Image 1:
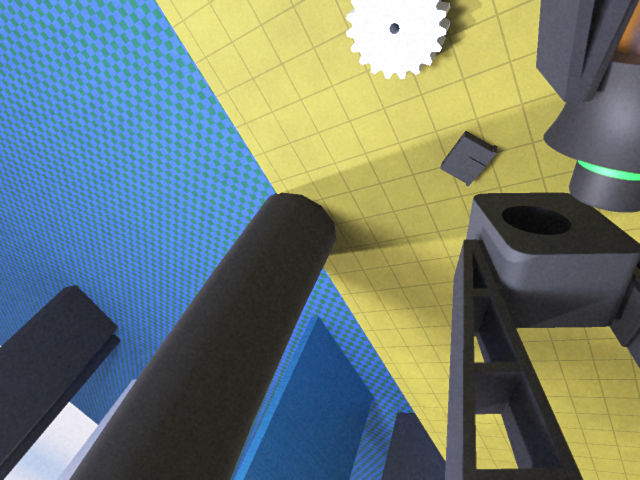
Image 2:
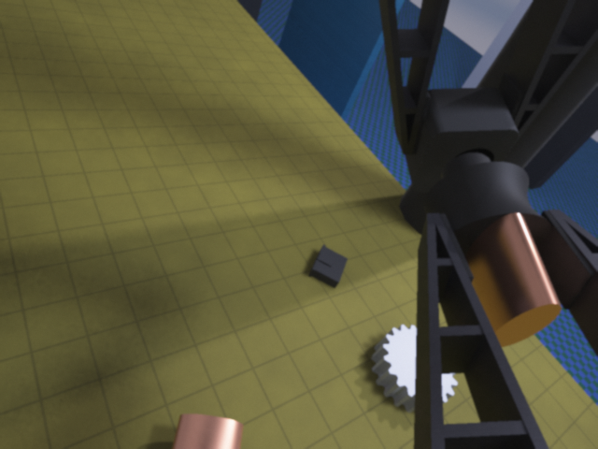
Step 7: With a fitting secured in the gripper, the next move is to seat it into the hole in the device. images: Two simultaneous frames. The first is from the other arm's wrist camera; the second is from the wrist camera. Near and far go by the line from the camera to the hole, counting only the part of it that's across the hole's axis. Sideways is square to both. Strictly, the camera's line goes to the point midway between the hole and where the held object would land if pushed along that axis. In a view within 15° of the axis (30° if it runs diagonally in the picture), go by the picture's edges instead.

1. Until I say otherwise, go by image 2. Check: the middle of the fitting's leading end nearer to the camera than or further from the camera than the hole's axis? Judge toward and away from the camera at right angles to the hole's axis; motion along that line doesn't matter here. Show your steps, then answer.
Image 2: tip at (465, 168), hole at (470, 163)
Image 1: tip at (606, 196), hole at (535, 219)
Let g be the gap along the axis, d the offset away from image 2's camera, and s the offset to the right in image 2
s ≈ -2.2 mm
In image 2 it looks 0.9 mm out along the axis: 0.81 g + 0.58 d = 0.9
In image 1 it looks 12.4 mm across the axis (right is positive): -0.85 d - 0.52 s = 12.4
Solving: g = 10.6 mm, d = -13.2 mm
Answer: nearer
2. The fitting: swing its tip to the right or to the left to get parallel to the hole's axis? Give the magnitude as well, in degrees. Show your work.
Tip at (465, 168)
50 mm back along its center line: (517, 317)
If it were straight, that would be at (515, 319)
The difference has a component of 2.6 px to the right
At about 4.3 px/mm, that's 2.6 / 4.3 = 0.6 mm
Its back end leans asin(0.6 / 50) = 1° that way, so its tip points to the left
Answer: 1° right
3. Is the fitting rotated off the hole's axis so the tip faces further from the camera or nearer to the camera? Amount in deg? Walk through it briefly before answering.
If it were straight, the fitting would be seen about 55° from end-on
It's seen about 53° from end-on
Its back end leans 55 - 53 = 2° nearer to the camera, so its tip points further from the camera
Answer: 2° further
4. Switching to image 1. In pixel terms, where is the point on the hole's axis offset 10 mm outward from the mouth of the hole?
(545, 181)
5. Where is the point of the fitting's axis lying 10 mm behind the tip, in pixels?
(623, 152)
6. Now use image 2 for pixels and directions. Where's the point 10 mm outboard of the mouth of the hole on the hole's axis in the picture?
(478, 185)
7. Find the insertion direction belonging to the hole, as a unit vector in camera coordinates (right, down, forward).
[-0.05, -0.84, 0.53]
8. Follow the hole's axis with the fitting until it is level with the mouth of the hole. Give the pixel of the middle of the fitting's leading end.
(456, 144)
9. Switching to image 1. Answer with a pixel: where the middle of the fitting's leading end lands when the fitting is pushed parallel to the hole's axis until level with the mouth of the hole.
(592, 239)
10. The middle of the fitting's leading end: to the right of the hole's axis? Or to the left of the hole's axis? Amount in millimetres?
12.7 mm right
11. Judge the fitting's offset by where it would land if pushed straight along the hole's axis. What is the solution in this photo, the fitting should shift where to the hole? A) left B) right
A
